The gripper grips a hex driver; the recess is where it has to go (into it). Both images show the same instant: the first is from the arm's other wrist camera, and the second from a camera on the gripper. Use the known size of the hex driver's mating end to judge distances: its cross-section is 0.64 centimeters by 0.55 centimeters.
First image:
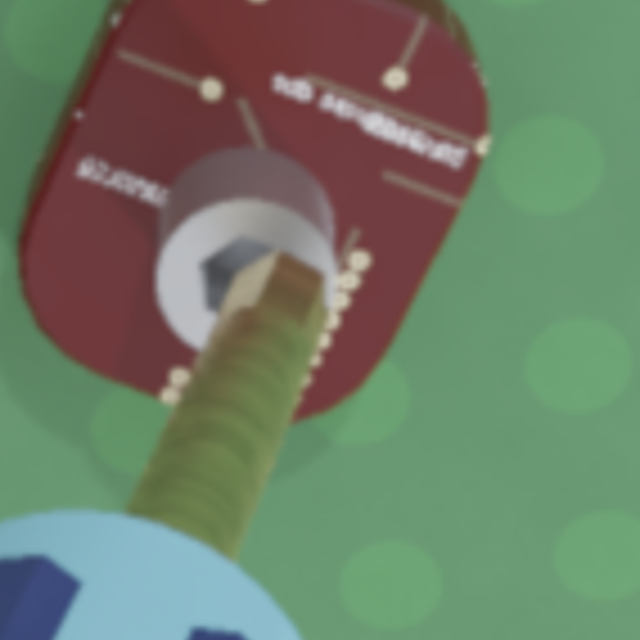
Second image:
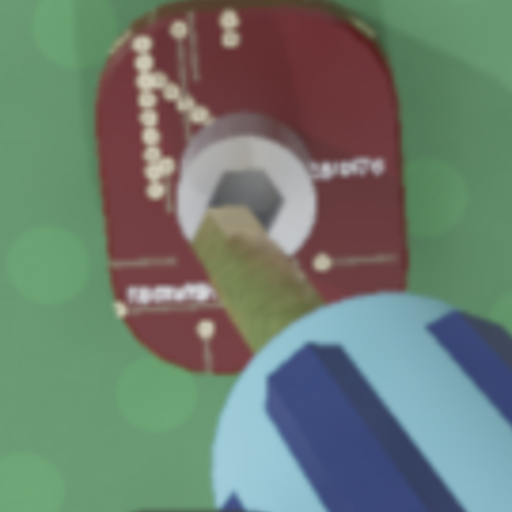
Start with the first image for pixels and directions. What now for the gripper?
Tilt the hex driver's rear end 10.1° right and 4.4° farther from the camera, pivoting on its leading end. Roll it 2.3° counterclockwise, as seen from its rear end. Move the hex driver 2 mm left and 1 mm farther from the camera. Then guide it straight in.
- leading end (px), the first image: (284,294)
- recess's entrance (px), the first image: (246,281)
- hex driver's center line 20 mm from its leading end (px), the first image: (229,421)
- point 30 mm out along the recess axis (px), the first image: (253,513)
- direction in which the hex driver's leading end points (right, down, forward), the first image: [0.27, -0.33, 0.90]
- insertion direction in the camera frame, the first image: [0.09, -0.40, 0.91]
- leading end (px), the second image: (227,238)
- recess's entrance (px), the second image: (246,203)
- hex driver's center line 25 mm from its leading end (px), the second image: (287,323)
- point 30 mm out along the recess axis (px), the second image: (243,312)
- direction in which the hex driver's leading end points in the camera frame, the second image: [-0.28, -0.31, 0.91]
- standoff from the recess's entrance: 4 mm
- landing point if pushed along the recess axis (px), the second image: (227,225)
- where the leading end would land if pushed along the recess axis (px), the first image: (282,268)
